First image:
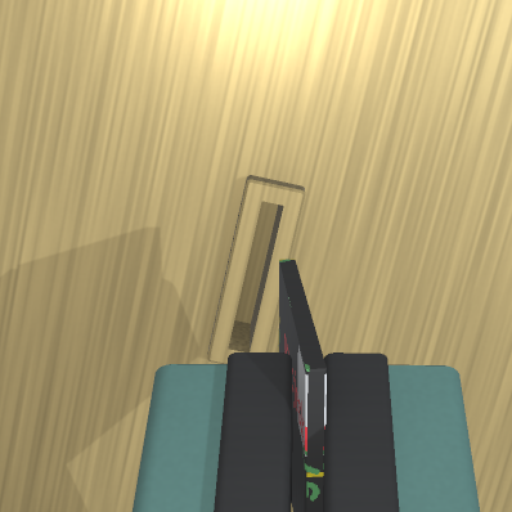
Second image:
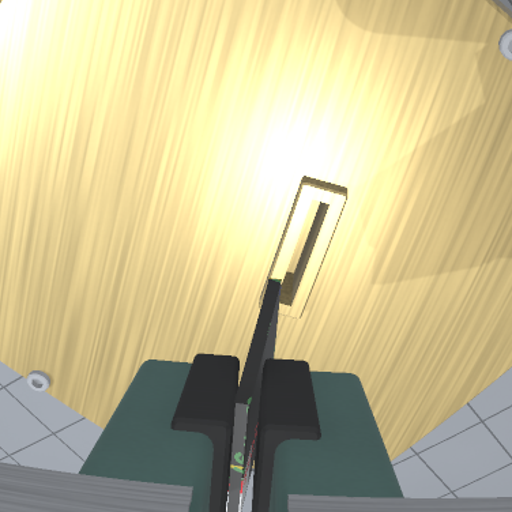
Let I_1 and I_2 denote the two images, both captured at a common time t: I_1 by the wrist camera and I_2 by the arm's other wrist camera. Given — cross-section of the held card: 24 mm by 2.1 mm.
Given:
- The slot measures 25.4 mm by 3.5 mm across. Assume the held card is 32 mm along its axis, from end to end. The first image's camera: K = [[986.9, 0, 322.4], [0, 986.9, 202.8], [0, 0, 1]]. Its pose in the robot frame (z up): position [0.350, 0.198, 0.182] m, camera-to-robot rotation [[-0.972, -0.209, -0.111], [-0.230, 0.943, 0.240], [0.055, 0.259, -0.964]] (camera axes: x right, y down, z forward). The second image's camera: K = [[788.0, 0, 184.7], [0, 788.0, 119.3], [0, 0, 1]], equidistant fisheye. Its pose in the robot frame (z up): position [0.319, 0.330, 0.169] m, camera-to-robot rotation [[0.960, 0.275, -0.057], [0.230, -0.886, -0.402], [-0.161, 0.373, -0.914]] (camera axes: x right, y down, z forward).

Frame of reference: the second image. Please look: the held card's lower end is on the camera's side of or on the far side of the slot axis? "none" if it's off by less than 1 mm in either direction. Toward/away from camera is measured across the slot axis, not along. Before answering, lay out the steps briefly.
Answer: The second image: leading end at (270, 336), slot at (301, 255)
The first image: leading end at (286, 343), slot at (255, 278)
Let g be the gap along the axis, d the offset away from the second image's camera, and s the offset to the right in the second image
s ≈ -4.4 mm
In the second image it looks 14.4 mm out along the axis: 0.53 g + 0.85 d + 0.02 s = 14.4
In the first image it looks 8.5 mm out along the axis: 0.33 g - 0.94 d + 0.04 s = 8.5
Solving: g = 27.0 mm, d = 0.2 mm
=> none

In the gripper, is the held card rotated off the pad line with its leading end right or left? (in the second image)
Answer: Right

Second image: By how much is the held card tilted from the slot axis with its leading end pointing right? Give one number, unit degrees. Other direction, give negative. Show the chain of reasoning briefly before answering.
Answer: Leading end at (270, 336)
30 mm back along its center line: (239, 456)
If it were straight, that would be at (254, 463)
The difference has a component of 15.3 px left
At about 7.1 px/mm, that's 15.3 / 7.1 = 2.2 mm
Its back end leans asin(2.2 / 30) = 4° that way, so its leading end points right
=> 4

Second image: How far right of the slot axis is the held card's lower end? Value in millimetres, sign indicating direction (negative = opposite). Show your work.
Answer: Leading end at (270, 336), slot at (301, 255)
Gap along the axis ≈ 27.0 mm
Pushed straight in, it lands at (279, 254)
Its miss has a component of 22.0 px left
Scale that way ≈ 4.98 px/mm
Offset = 22.0 / 4.98 = 4.4 mm
=> -4.4

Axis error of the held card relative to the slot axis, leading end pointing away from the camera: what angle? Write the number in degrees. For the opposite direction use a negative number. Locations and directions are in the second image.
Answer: 2

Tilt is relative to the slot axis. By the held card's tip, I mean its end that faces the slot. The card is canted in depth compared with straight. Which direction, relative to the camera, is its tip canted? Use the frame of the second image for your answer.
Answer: Away from the camera

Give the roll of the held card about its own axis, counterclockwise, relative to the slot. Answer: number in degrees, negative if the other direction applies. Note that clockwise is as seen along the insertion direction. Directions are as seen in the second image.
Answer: 13

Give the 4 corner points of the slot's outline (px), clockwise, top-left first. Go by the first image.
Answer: (261, 201), (283, 205), (249, 353), (228, 349)

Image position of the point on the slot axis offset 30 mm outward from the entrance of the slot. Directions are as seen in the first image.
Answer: (252, 355)

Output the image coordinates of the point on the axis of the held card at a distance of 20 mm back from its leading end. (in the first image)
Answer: (302, 418)

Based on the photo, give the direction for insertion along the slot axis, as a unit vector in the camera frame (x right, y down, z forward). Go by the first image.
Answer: [-0.05, -0.26, 0.96]

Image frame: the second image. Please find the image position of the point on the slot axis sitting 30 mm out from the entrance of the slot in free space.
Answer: (295, 348)

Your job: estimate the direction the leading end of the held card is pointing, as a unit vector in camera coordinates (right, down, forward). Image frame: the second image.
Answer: [0.23, -0.34, 0.91]

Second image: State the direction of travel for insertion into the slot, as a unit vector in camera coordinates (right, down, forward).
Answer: [0.16, -0.37, 0.91]

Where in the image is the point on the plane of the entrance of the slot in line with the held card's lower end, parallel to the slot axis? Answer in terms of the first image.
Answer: (283, 276)
